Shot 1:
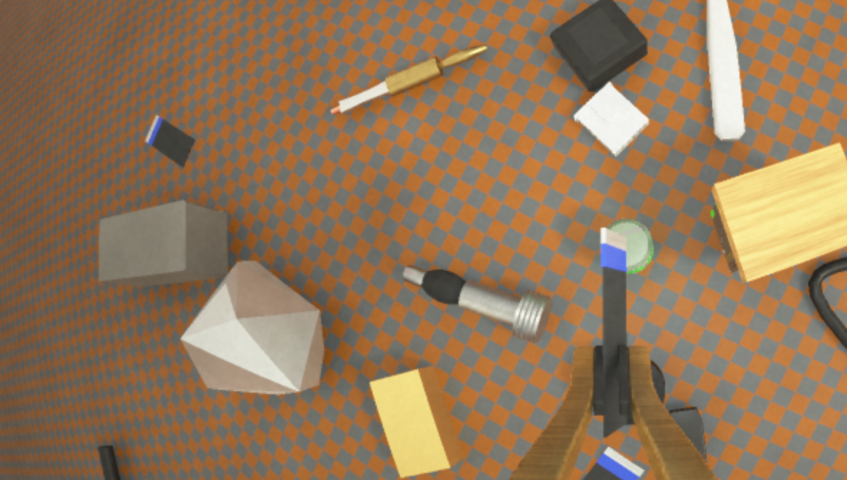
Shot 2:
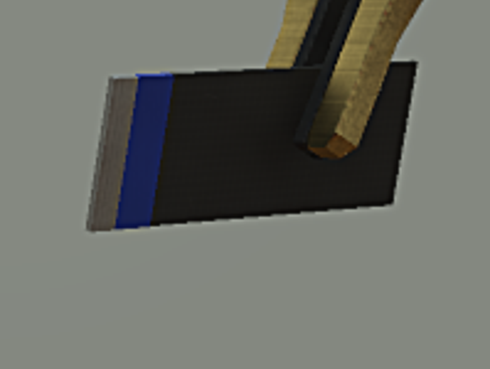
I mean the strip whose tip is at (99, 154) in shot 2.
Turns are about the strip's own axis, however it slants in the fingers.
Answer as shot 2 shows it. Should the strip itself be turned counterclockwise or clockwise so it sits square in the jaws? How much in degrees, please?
counterclockwise, 16 degrees
